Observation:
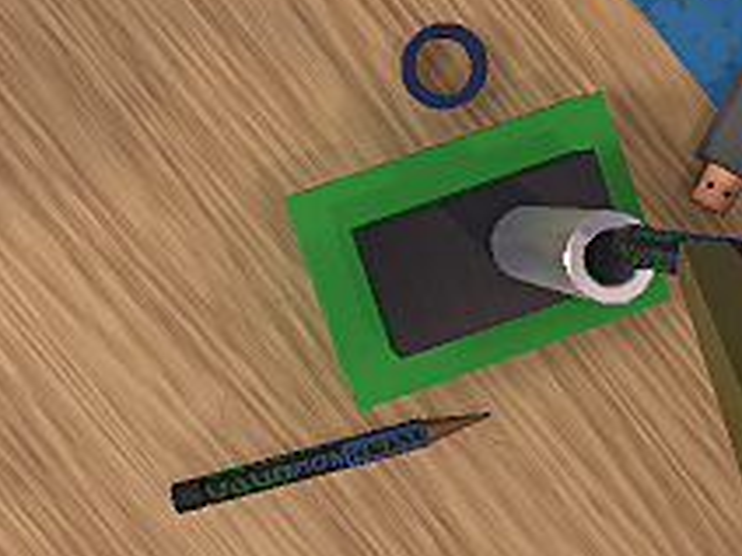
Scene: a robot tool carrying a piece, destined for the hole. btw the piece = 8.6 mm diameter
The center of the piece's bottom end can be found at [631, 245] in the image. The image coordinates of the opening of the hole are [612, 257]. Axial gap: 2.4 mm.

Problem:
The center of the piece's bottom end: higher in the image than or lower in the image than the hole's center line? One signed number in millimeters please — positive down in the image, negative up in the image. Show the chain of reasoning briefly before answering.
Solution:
Leading end at [631, 245], hole at [612, 257]
Gap along the axis ≈ 2.4 mm
Pushed straight in, it lands at [627, 244]
Its miss has a component of 15.0 px up in the image
Scale that way ≈ 5.05 px/mm
Offset = 15.0 / 5.05 = 3.0 mm
Answer: -3.0

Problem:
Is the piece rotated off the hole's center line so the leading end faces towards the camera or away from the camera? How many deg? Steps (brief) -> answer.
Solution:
Leading end at [631, 245]
20 mm back along its center line: [662, 251]
If it were straight, that would be at [670, 250]
The difference has a component of 7.4 px towards the camera
At about 5.44 px/mm, that's 7.4 / 5.44 = 1.4 mm
Its rear end leans asin(1.4 / 20) = 4° that way, so its leading end points away from the camera
Answer: 4° away

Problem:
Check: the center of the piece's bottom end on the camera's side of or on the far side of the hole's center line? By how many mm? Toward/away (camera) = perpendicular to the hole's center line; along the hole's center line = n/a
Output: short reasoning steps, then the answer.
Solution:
Leading end at [631, 245], hole at [612, 257]
Gap along the axis ≈ 2.4 mm
Pushed straight in, it lands at [627, 244]
Its miss has a component of 12.9 px away from the camera
Scale that way ≈ 4.94 px/mm
Offset = 12.9 / 4.94 = 2.6 mm
Answer: 2.6 mm to the far side
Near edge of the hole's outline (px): [584, 253]
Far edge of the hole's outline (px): [639, 261]
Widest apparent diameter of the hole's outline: 56 px
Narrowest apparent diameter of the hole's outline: 55 px
